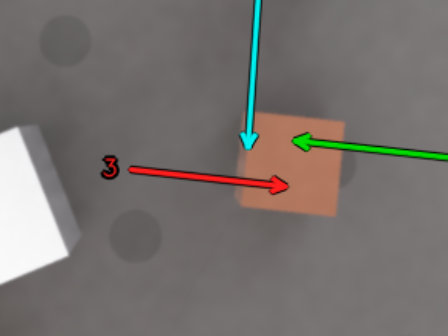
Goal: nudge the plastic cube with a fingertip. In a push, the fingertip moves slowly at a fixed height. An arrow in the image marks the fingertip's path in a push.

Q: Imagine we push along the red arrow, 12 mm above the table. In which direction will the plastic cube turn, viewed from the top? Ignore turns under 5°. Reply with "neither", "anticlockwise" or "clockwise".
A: anticlockwise
